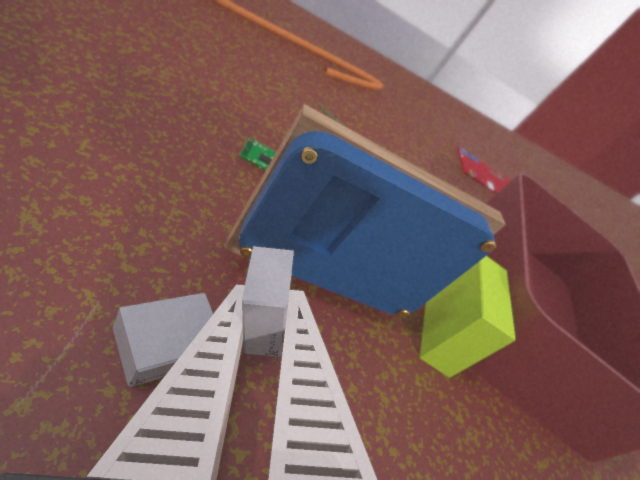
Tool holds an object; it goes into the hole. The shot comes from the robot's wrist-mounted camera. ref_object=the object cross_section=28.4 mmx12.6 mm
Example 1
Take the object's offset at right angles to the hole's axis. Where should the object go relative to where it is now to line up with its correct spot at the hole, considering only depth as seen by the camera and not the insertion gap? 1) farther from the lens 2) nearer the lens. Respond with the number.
2
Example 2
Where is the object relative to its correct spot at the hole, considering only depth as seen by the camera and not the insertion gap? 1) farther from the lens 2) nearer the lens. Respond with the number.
1
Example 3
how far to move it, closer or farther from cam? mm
closer, 5 mm
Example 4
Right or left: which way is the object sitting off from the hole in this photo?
left
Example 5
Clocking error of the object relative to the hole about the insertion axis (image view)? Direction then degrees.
CCW 23.1 deg
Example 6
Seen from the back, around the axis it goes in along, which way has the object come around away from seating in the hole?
Counterclockwise
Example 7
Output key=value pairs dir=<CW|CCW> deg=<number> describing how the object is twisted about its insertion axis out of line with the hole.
dir=CCW deg=23.1
